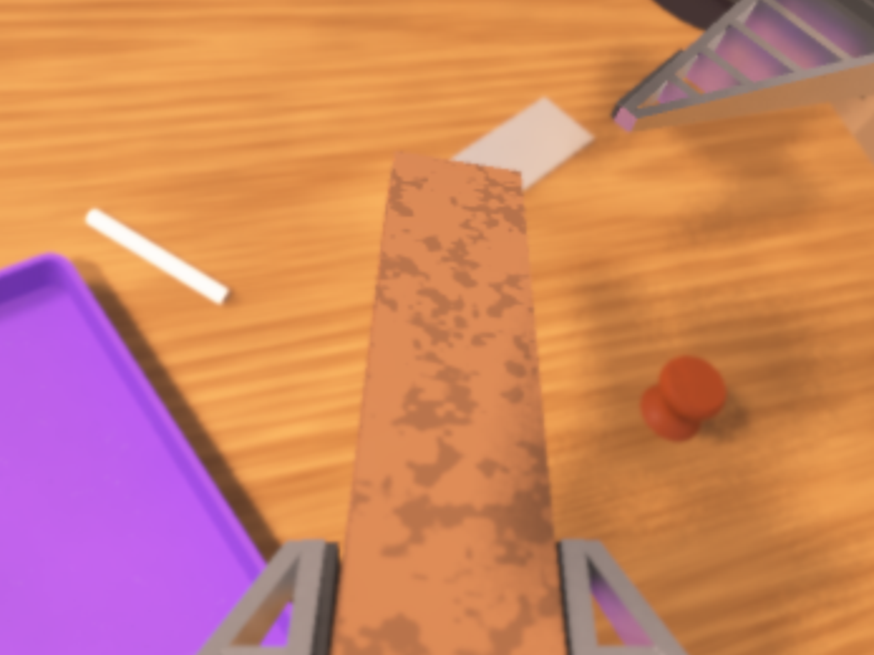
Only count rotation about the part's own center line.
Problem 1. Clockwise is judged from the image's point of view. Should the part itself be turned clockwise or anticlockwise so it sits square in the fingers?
Anticlockwise
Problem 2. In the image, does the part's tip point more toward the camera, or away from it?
Away
